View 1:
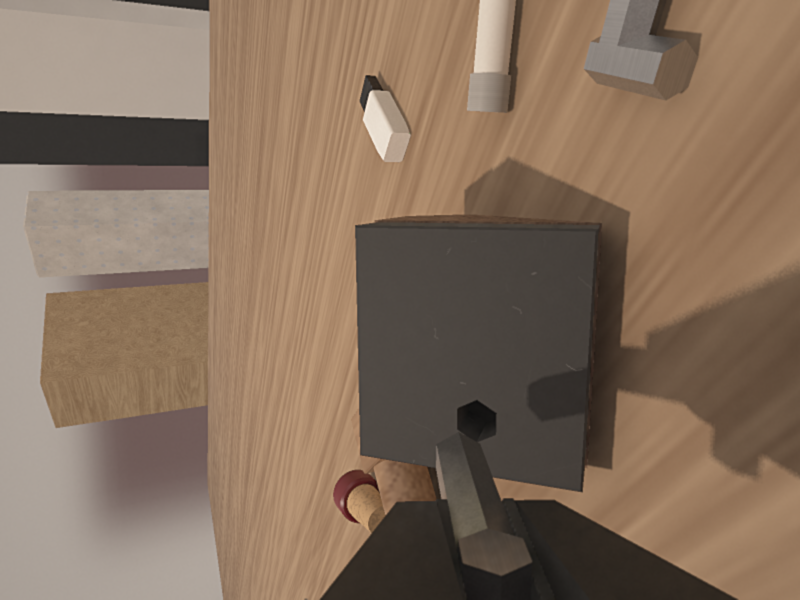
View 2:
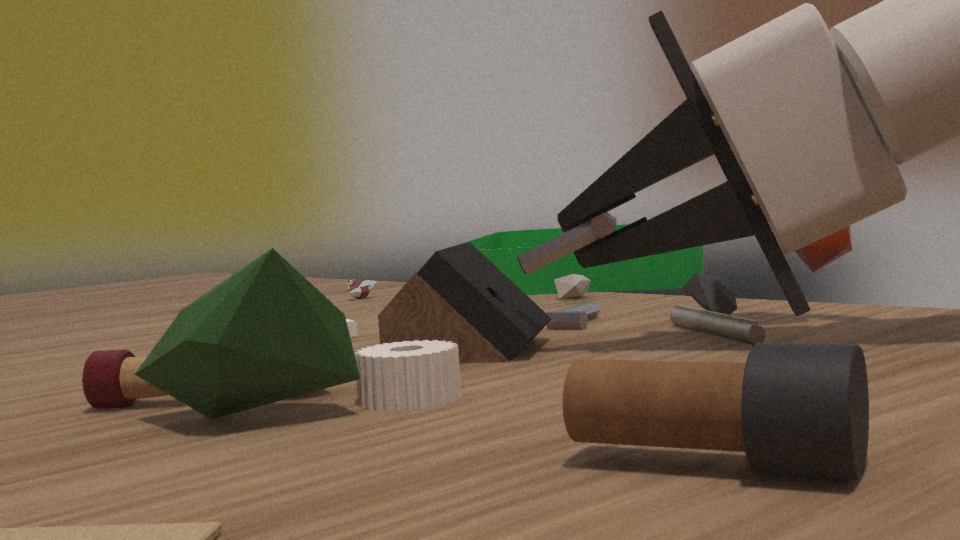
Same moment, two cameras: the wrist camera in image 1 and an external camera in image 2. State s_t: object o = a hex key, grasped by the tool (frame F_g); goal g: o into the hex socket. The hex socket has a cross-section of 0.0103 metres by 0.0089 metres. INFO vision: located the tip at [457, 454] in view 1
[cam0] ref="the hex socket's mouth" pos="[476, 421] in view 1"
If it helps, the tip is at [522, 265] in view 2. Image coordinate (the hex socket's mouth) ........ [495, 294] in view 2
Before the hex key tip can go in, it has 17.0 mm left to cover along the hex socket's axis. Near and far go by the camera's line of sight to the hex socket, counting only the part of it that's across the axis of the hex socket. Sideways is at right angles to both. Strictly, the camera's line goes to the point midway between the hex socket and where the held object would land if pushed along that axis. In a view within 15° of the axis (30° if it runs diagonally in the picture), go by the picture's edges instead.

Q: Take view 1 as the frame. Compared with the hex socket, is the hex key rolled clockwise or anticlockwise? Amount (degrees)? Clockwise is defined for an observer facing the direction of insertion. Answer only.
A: 0 degrees
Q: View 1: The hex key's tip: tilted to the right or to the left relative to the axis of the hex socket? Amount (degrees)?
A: 18 degrees left
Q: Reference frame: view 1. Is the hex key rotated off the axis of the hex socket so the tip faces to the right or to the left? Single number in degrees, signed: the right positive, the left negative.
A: -18
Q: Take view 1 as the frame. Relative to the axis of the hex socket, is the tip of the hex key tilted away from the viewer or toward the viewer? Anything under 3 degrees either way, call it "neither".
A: Away
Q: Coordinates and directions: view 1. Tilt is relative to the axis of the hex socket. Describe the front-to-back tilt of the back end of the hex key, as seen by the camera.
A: Leaning toward the camera
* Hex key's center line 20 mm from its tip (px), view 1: [472, 509]
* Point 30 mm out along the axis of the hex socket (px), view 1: [438, 486]
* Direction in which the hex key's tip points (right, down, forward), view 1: [-0.02, -0.17, 0.99]
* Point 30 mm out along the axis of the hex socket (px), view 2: [542, 242]
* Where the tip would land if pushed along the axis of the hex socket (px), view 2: [495, 294]
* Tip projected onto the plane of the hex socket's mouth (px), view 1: [476, 421]
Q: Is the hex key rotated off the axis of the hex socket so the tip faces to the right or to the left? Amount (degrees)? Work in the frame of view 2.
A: 21 degrees left
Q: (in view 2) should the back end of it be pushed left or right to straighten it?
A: left
